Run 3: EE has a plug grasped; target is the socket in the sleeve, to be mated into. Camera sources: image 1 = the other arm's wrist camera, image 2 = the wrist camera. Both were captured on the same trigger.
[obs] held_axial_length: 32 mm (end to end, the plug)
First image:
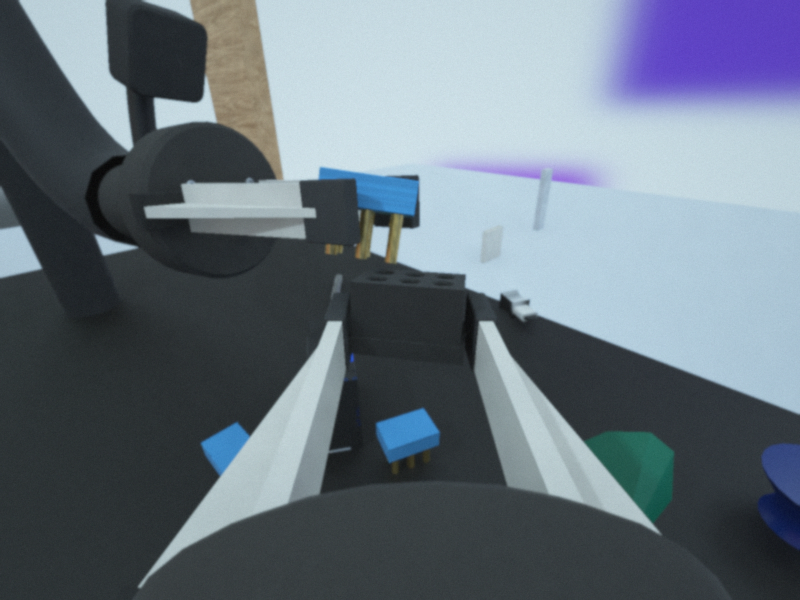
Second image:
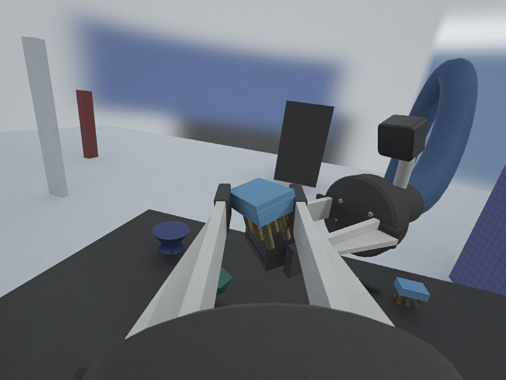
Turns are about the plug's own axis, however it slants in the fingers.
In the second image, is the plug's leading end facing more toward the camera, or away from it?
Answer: Away
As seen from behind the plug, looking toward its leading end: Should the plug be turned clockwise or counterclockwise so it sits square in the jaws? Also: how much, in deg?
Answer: 31 deg clockwise
